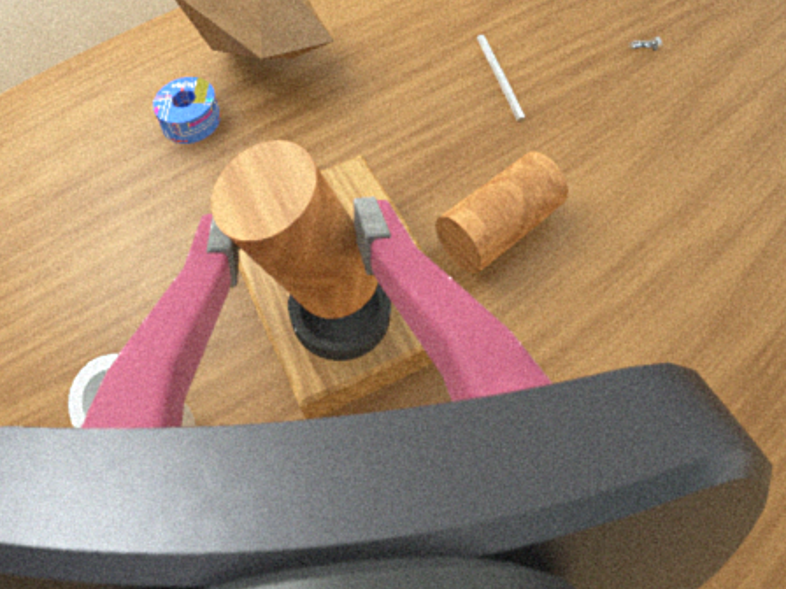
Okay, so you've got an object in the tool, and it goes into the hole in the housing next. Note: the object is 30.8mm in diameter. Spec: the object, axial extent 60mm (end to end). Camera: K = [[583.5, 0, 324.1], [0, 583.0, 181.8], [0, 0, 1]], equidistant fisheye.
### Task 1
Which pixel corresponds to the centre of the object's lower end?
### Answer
(336, 276)

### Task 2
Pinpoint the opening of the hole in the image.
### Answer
(339, 303)

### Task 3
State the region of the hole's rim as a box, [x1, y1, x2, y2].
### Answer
[298, 267, 380, 340]

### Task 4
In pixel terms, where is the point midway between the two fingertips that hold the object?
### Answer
(296, 221)

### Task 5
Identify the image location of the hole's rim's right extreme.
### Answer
(379, 298)

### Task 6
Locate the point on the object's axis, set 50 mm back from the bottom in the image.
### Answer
(276, 206)

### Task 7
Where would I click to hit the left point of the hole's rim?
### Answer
(298, 307)

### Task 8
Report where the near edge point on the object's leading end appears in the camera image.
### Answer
(341, 317)

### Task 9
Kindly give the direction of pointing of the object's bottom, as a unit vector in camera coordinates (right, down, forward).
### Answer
[0.35, 0.52, 0.78]

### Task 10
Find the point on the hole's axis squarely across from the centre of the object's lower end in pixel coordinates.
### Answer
(336, 275)

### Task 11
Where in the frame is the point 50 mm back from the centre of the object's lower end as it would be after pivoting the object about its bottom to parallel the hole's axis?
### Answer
(327, 193)

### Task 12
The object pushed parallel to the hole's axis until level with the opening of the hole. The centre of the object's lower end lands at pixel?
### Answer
(339, 303)

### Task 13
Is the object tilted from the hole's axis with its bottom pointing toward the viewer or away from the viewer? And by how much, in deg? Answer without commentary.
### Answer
away, 1.0 deg

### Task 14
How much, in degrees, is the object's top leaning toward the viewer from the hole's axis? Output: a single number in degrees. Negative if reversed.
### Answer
1.0

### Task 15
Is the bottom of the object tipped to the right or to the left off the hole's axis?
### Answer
right

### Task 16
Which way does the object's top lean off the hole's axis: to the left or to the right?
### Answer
left

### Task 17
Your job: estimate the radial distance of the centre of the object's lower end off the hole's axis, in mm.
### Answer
0 mm
